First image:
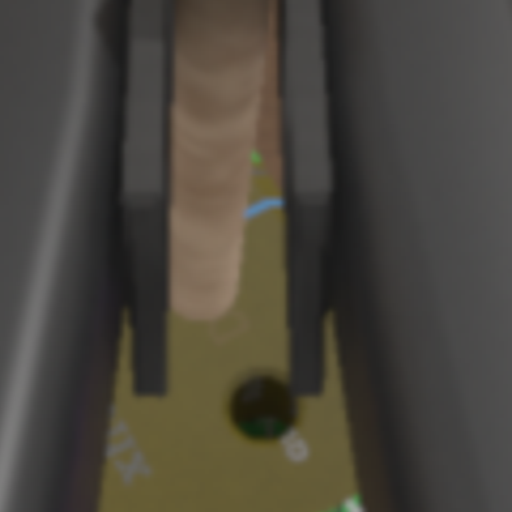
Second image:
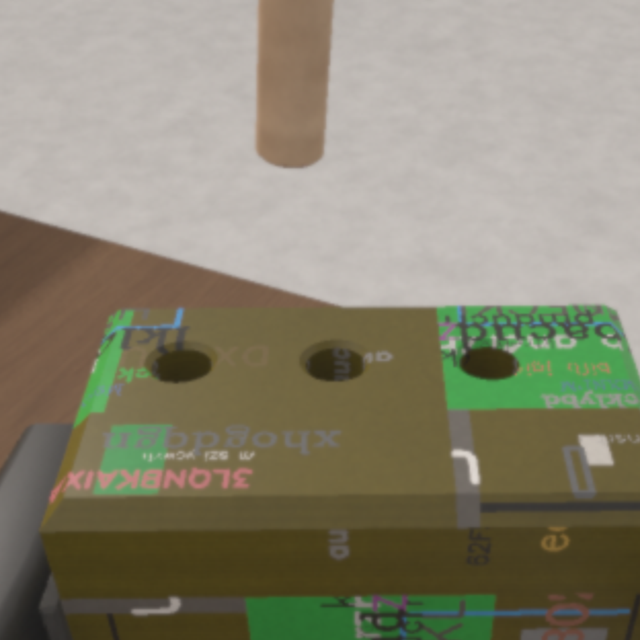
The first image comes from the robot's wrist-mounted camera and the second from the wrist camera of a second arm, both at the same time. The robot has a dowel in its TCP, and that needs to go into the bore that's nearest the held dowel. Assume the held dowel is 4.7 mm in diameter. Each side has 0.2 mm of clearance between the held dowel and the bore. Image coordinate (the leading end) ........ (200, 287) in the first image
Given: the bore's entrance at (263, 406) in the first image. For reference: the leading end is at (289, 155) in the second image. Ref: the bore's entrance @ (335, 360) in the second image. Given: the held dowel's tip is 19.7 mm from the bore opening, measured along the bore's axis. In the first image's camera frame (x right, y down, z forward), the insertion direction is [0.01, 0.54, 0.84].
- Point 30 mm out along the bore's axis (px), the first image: (269, 226)
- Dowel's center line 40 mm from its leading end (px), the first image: (220, 17)
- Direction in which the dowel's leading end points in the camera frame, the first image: [-0.03, 0.46, 0.89]
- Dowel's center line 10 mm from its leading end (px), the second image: (295, 3)
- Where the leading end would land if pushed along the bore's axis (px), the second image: (303, 385)
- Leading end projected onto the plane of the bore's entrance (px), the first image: (204, 398)

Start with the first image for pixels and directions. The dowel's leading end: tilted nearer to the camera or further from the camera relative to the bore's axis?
Further

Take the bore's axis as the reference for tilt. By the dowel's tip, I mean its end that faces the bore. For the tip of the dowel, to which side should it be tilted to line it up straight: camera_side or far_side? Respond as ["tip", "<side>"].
["tip", "camera_side"]

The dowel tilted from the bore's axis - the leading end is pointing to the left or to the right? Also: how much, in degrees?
Left, 2°

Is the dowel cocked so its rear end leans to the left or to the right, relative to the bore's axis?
Right
